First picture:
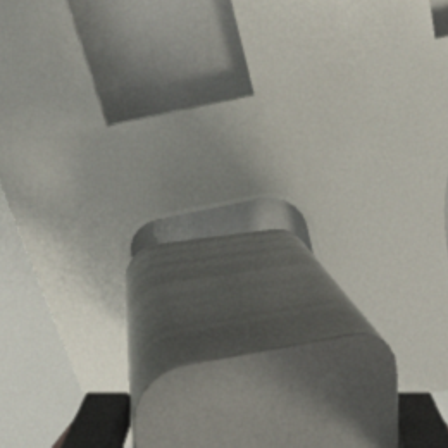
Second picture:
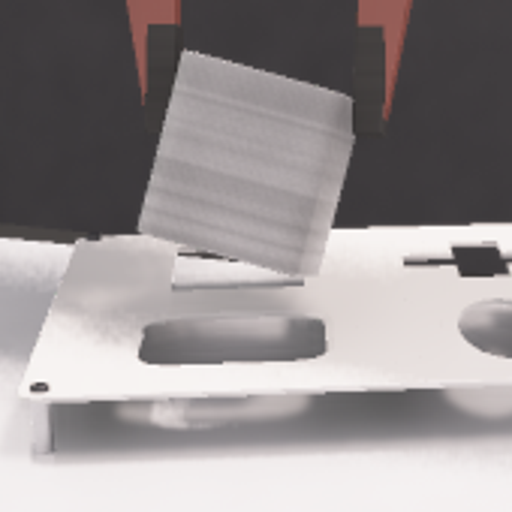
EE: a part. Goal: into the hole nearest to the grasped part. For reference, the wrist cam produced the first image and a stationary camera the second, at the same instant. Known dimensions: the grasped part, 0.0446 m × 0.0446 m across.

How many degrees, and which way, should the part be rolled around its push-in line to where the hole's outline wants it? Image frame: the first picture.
13° counterclockwise.
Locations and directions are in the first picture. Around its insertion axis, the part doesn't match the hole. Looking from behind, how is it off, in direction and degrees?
Clockwise by 13°
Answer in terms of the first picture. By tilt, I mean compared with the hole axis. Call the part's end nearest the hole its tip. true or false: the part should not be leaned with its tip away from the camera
true
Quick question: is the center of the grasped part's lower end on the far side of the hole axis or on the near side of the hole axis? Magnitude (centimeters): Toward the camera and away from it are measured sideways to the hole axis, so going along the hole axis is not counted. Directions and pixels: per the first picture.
Near side, 0.61 cm
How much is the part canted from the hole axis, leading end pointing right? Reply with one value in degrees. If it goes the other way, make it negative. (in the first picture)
-13
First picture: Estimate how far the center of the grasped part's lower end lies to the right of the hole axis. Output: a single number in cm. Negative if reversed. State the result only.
-0.19
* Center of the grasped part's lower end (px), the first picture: [220, 325]
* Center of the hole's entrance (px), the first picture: [230, 285]
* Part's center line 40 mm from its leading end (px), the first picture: [261, 441]
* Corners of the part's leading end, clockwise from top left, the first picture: [123, 247], [304, 224], [309, 395], [130, 432]
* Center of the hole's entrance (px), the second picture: [233, 336]
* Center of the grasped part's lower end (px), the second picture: [229, 254]
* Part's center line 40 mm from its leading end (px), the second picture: [267, 110]
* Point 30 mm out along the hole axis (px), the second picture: [227, 227]
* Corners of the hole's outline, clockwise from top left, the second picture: [145, 316], [323, 310], [327, 357], [134, 364]
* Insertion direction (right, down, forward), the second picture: [0.00, 0.95, 0.32]
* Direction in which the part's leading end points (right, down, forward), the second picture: [-0.27, 0.96, 0.10]
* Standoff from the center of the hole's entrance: 2.12 cm
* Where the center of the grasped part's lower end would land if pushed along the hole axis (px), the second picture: [233, 330]
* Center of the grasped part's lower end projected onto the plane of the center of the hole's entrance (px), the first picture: [225, 267]
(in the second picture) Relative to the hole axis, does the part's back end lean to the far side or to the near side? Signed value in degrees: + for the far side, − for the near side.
10
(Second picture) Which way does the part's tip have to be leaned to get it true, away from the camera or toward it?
Away
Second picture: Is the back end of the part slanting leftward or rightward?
It slants rightward.
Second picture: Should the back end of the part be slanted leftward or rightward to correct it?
It should be slanted leftward.
